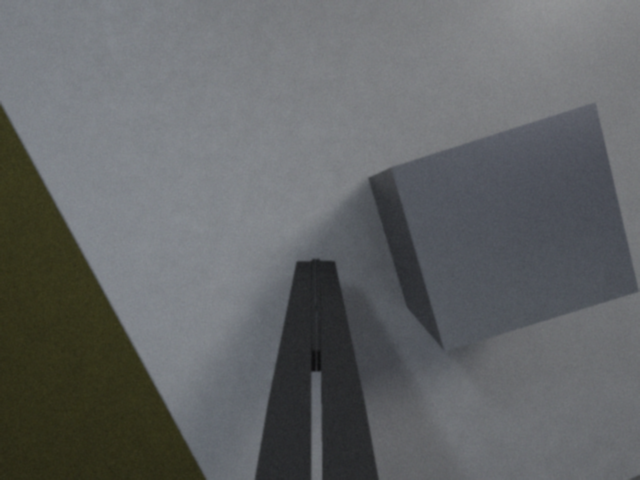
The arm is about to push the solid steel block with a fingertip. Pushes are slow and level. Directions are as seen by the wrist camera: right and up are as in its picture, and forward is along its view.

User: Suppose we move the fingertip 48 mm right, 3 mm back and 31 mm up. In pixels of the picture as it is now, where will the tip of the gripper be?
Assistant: [427, 199]

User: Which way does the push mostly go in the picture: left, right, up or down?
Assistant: right

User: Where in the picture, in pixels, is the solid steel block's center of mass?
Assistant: [482, 225]

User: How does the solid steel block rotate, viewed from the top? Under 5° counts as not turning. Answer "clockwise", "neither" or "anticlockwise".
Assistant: clockwise
